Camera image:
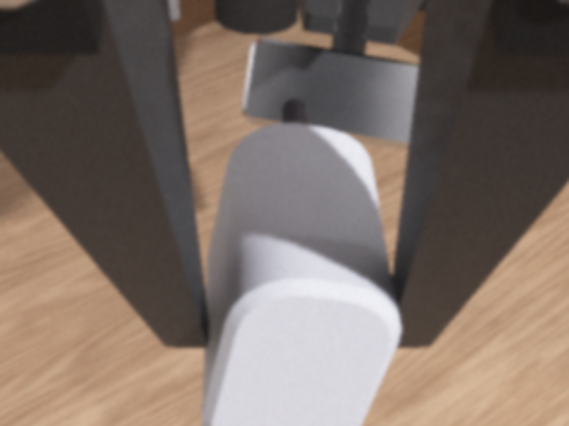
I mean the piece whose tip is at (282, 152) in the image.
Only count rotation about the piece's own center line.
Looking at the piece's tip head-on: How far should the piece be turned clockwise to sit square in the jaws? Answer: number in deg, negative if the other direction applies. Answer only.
+13
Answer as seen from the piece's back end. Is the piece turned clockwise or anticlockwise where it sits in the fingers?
Clockwise
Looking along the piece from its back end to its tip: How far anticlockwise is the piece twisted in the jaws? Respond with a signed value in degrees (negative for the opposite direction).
-13
